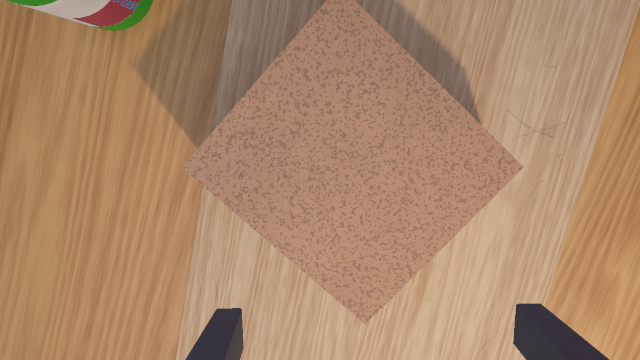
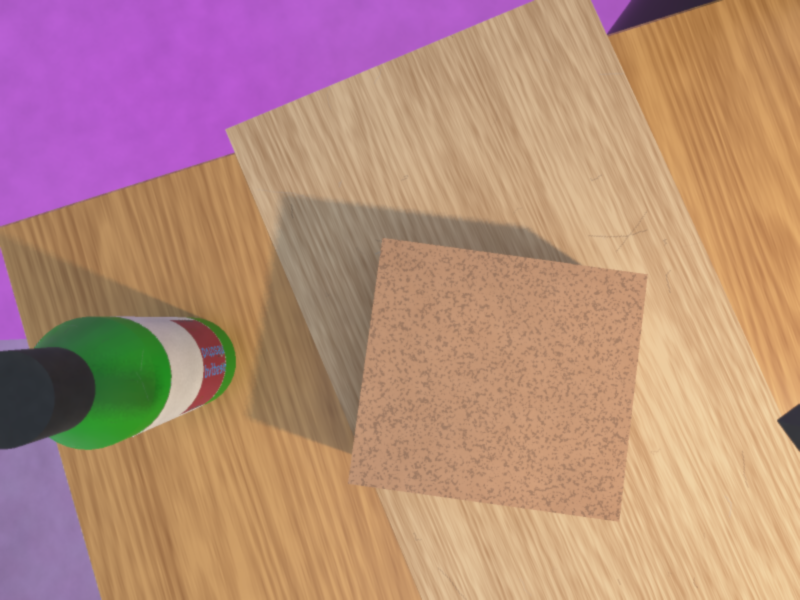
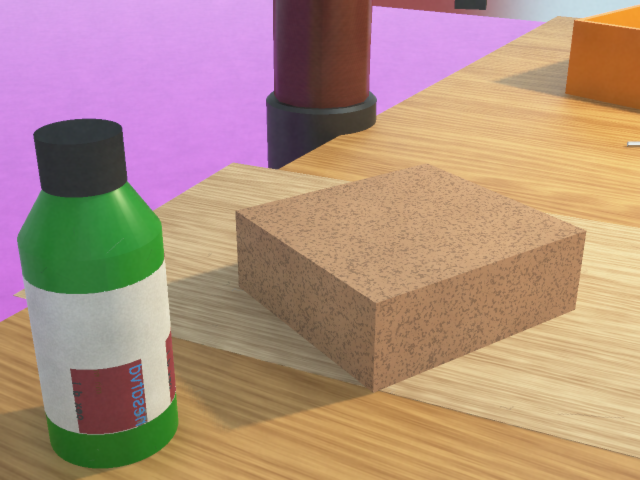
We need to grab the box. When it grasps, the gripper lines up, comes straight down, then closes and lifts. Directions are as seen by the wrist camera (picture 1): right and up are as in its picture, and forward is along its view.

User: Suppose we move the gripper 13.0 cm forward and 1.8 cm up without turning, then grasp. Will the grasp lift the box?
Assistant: No.

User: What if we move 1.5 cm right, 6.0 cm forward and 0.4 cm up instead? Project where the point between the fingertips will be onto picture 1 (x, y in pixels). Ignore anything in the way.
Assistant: (396, 265)

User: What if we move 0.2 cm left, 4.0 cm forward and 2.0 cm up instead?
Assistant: (357, 232)

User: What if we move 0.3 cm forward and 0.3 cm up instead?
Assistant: (377, 311)

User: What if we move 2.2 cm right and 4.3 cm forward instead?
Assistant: (423, 286)
